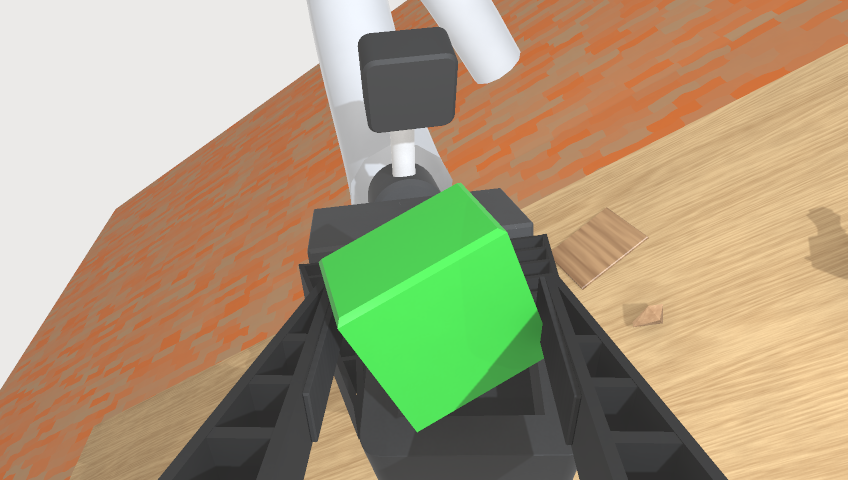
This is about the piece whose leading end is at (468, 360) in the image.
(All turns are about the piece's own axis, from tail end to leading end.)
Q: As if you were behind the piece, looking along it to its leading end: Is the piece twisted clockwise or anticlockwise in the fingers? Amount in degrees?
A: 22° anticlockwise
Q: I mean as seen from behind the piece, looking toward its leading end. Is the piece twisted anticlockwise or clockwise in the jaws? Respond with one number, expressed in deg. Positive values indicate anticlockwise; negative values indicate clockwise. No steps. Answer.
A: +22
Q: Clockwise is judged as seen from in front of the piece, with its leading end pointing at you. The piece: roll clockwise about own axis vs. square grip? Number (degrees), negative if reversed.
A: +22
